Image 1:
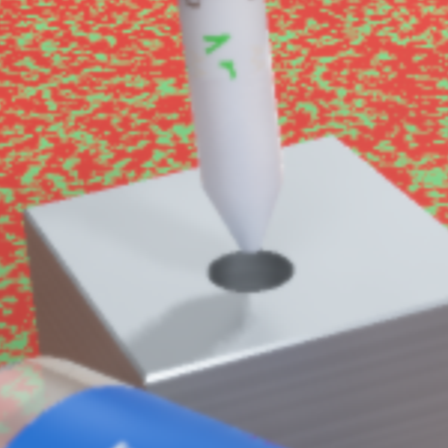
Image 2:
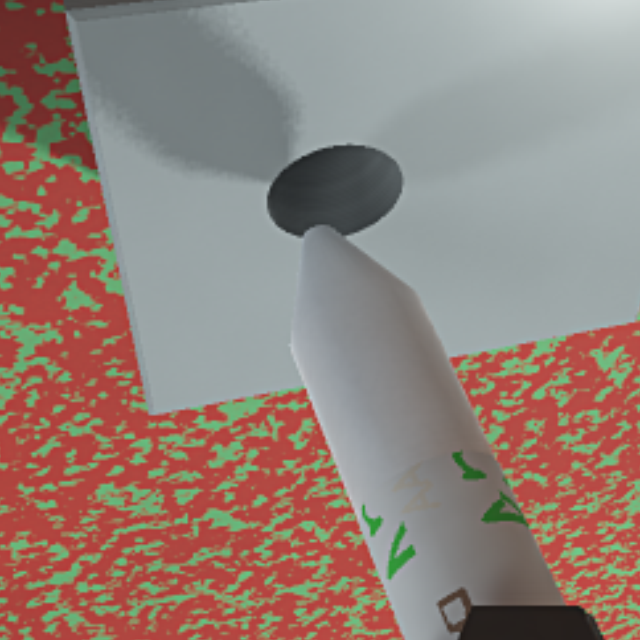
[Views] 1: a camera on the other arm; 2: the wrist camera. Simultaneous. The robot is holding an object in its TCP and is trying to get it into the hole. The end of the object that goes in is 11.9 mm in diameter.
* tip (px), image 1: (250, 248)
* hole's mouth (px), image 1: (250, 270)
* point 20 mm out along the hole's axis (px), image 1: (242, 149)
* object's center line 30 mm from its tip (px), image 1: (227, 53)
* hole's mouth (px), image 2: (335, 193)
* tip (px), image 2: (317, 236)
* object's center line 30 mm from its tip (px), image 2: (439, 515)
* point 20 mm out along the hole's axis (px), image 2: (388, 367)
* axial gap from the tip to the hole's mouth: 5.4 mm
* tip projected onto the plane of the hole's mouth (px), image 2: (305, 192)
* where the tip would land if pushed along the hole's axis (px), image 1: (253, 280)

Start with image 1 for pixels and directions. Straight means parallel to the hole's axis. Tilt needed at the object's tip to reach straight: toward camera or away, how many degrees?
Away, 5°

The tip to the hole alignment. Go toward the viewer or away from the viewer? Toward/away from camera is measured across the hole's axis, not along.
away

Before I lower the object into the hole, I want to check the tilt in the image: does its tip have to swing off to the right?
No

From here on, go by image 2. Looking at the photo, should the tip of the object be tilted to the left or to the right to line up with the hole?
To the right.

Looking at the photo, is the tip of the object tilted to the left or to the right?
To the left.

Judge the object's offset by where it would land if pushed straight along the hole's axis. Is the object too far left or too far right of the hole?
left

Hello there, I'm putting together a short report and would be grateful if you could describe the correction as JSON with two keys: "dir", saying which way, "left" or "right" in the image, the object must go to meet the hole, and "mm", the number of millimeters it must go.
{"dir": "right", "mm": 2.6}
